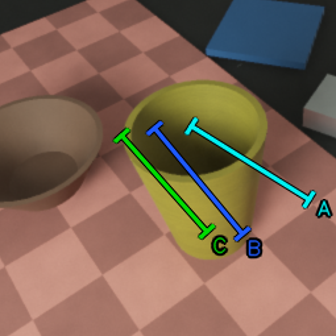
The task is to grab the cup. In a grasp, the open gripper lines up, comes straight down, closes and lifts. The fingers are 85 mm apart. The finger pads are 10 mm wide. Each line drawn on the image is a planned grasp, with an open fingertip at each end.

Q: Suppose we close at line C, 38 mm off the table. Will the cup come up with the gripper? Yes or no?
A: No
